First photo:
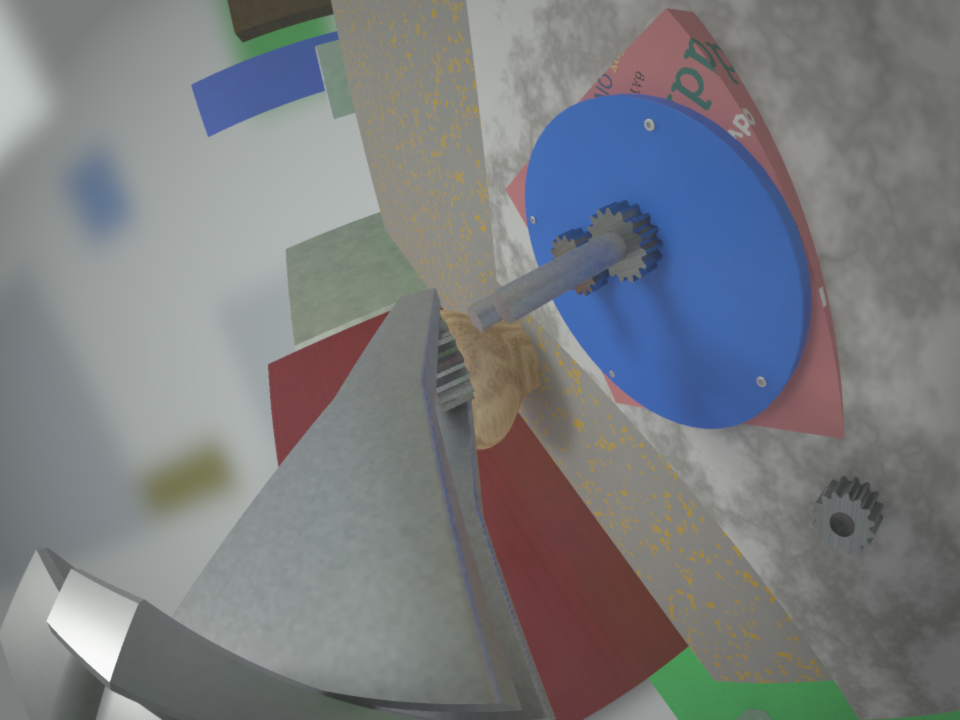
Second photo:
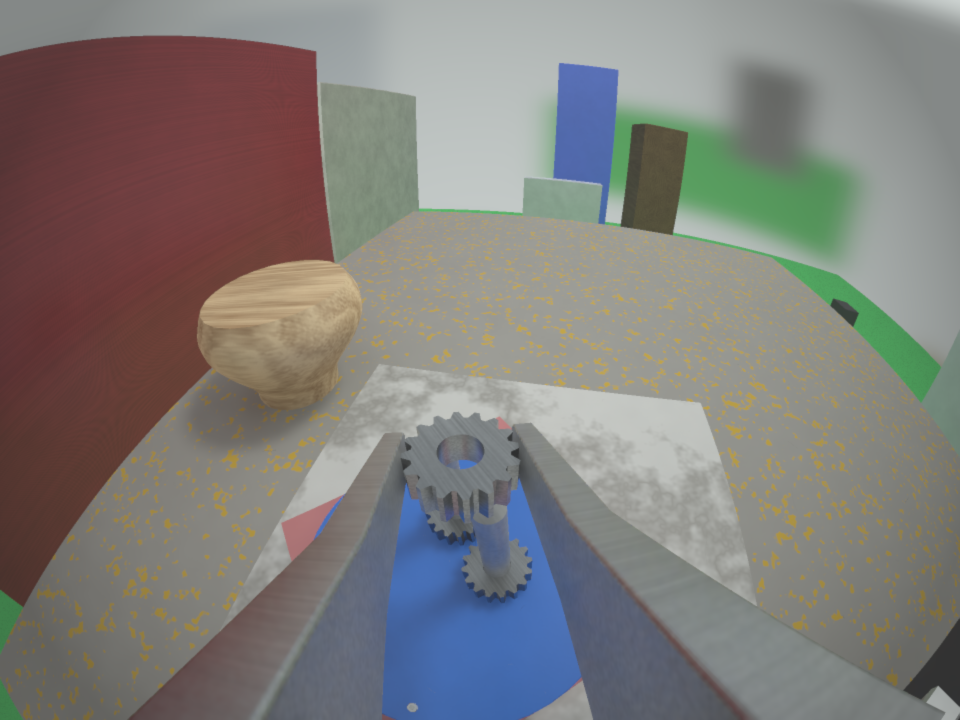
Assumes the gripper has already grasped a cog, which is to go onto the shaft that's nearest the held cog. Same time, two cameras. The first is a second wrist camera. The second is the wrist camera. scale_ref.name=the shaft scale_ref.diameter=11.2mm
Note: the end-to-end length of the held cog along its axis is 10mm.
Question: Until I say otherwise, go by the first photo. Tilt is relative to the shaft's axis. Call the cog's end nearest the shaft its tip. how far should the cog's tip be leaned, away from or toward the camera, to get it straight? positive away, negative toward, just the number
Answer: +2°
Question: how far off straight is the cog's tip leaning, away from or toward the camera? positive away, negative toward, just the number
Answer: -2°
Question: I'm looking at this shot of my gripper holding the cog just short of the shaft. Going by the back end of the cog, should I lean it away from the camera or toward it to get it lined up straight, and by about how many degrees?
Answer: Toward the camera, 2°
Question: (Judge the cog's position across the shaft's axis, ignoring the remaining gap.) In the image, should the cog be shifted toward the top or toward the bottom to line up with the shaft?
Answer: Toward the top
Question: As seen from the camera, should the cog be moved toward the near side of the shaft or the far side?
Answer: near
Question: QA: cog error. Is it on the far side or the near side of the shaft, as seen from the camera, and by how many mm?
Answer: Far side, 2.2 mm
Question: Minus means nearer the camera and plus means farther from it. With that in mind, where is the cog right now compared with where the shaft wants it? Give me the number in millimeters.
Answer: +2.2 mm
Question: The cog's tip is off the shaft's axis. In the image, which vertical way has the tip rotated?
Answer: Down
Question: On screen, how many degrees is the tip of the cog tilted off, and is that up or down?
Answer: 6°, down
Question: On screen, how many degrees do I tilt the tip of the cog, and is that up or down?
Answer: 6°, up
